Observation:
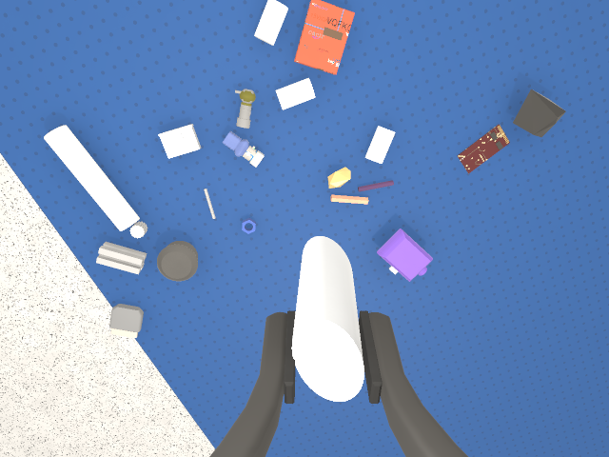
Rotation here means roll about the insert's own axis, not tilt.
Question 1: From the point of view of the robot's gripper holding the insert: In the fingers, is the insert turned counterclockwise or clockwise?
counterclockwise
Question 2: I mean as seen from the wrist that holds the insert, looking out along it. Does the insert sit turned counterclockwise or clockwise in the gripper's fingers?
counterclockwise
